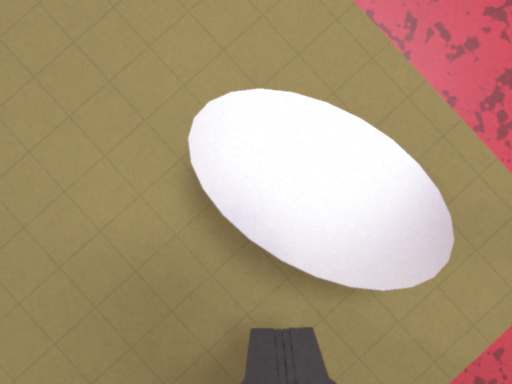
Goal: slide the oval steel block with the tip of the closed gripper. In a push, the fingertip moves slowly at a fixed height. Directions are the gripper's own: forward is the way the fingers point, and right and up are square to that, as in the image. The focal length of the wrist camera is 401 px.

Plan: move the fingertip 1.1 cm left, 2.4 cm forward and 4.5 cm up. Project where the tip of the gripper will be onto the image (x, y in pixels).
(249, 204)

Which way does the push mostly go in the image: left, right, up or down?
up

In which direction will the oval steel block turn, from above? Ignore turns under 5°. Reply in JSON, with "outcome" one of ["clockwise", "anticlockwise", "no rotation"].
{"outcome": "clockwise"}

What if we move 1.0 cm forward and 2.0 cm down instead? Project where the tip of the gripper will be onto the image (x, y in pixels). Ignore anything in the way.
(278, 360)

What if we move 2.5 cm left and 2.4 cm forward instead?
(217, 300)
